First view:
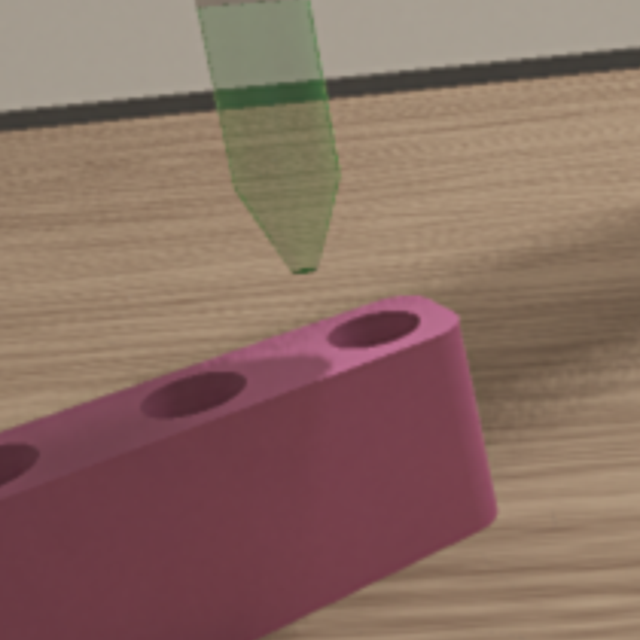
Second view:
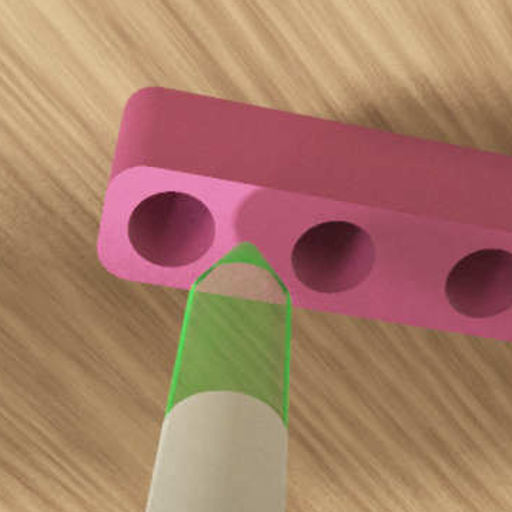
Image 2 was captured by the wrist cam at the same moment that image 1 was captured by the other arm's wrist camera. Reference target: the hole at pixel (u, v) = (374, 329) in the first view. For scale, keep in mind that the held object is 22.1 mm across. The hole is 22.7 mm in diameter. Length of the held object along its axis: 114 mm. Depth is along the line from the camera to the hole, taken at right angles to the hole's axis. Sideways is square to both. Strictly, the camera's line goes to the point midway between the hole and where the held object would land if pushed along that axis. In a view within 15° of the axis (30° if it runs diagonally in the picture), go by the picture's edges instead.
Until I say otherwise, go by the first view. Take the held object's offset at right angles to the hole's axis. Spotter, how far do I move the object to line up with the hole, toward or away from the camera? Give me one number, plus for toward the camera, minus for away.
-15.6 mm

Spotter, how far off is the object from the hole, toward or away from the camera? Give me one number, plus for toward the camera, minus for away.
+15.6 mm

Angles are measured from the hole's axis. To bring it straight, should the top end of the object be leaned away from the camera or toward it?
Lean it 6 degrees toward the camera.

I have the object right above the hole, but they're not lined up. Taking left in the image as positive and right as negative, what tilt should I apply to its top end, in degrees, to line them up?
4°

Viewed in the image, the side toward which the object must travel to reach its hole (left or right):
Right
